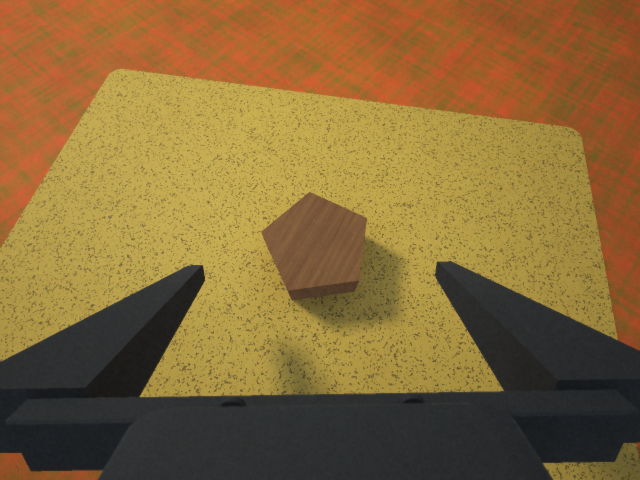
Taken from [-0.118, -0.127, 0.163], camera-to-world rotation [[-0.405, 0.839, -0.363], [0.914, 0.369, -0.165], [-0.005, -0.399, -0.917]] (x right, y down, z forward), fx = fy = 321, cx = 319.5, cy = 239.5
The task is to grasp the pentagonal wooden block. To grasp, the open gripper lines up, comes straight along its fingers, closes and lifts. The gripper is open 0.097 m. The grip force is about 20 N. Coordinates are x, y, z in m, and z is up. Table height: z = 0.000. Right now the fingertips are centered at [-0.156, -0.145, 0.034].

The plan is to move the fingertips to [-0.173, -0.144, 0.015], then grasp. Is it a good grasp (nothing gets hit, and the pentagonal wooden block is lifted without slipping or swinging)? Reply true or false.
true

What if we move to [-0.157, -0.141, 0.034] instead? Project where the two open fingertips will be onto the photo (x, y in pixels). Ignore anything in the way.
[213, 274] and [445, 270]
